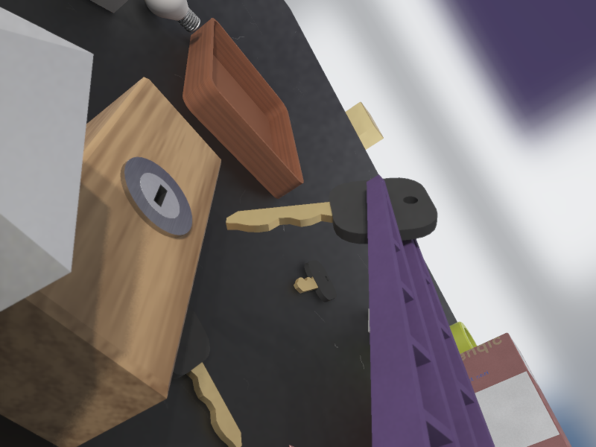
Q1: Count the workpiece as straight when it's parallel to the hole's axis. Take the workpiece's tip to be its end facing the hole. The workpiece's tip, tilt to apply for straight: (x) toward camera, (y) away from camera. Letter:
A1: y
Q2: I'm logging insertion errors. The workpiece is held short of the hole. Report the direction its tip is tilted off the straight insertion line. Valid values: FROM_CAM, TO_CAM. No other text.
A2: TO_CAM
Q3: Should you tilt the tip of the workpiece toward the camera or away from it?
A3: away
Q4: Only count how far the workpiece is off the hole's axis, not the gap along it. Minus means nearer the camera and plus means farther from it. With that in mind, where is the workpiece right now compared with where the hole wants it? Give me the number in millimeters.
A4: +3.1 mm
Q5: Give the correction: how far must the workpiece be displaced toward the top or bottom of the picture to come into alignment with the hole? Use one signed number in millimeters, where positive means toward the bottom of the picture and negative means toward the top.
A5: -16.4 mm
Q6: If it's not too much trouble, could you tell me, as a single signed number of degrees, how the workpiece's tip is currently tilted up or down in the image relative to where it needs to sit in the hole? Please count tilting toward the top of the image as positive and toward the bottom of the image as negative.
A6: +28.0°
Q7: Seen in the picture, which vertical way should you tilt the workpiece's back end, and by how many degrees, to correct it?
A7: Up, 28.0°
